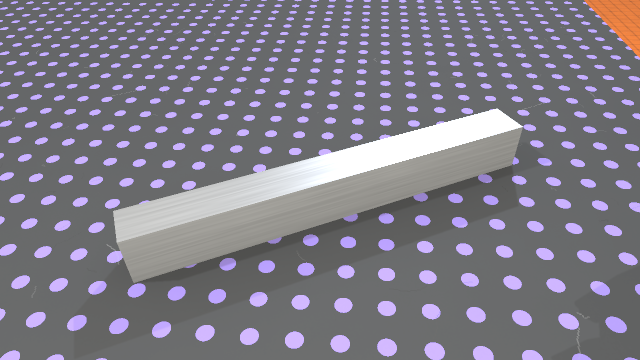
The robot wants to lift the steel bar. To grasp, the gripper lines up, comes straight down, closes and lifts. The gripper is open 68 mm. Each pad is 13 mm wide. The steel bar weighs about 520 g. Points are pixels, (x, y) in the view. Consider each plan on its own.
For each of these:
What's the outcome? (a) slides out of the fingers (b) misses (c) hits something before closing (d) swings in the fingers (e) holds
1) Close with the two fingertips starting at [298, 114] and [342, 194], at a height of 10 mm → c
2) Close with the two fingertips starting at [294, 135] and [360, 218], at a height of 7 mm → e
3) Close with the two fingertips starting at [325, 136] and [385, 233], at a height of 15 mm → e
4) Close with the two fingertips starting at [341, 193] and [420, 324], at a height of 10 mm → c
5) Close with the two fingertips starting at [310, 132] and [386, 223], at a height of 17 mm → e
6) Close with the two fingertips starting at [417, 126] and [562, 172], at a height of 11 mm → d
